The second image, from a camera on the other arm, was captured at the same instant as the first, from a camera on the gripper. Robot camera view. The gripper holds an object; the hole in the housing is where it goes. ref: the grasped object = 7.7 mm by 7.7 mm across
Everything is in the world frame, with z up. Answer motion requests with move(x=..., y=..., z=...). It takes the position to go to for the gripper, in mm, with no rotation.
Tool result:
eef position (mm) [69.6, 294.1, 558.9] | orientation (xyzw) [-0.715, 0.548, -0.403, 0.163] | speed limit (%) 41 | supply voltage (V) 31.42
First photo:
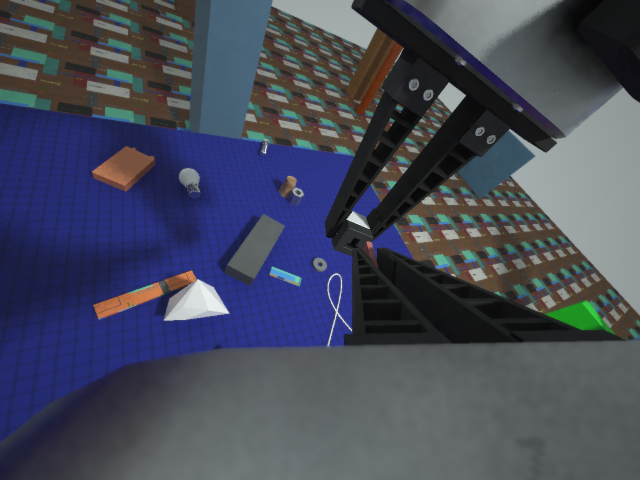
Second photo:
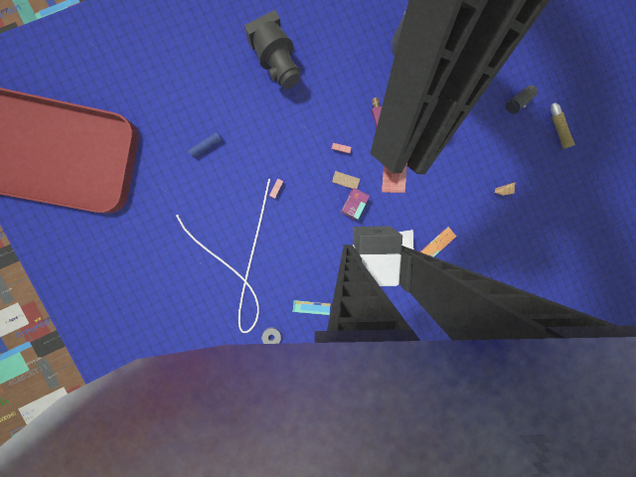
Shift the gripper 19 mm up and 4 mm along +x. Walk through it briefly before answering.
Now at [69.6, 294.1, 558.9]
Move by [4.0, 0.0, 19.0]
x: 69.6 + 4.0 = 73.6
y: 294.1 + 0.0 = 294.1
z: 558.9 + 19.0 = 577.9
=> move(x=73.6, y=294.1, z=577.9)
